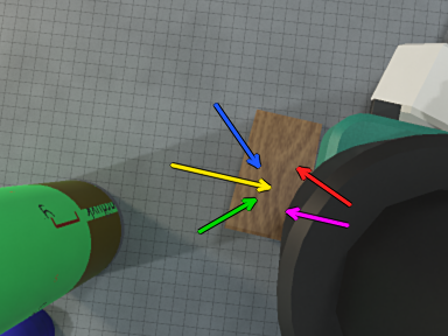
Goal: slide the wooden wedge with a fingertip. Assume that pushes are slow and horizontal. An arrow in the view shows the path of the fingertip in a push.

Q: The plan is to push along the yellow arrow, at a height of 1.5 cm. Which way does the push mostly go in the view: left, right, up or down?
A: right

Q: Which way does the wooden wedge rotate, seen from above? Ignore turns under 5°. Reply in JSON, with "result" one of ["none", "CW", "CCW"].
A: {"result": "none"}
